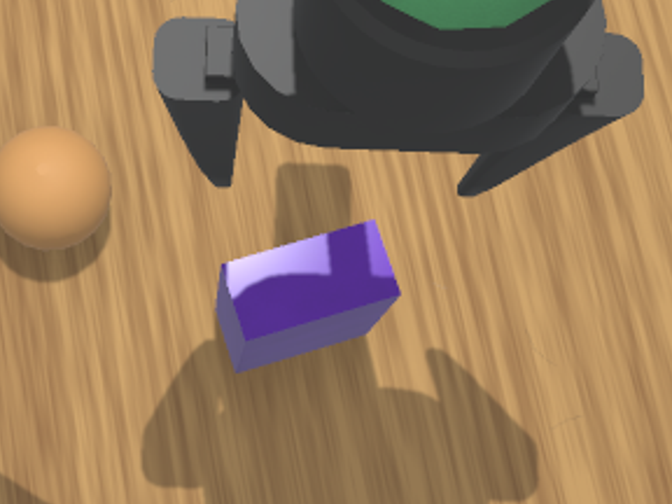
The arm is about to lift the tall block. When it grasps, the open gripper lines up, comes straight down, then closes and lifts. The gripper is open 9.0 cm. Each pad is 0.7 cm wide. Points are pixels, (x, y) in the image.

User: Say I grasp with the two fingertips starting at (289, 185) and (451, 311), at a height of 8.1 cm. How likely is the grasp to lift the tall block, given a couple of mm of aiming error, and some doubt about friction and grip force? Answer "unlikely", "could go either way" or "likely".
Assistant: unlikely
